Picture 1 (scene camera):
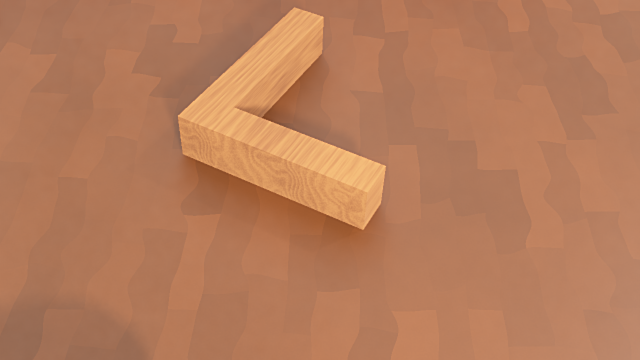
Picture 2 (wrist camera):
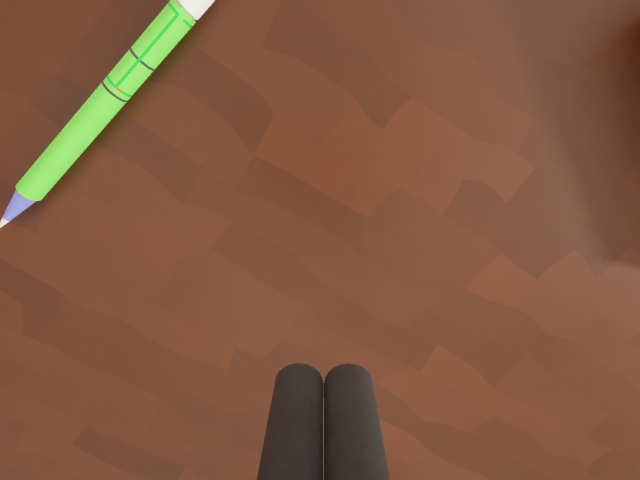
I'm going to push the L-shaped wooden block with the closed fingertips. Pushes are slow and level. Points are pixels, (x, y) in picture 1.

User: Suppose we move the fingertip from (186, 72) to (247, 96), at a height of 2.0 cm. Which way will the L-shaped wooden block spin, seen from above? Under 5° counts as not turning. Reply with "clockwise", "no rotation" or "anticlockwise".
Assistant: no rotation
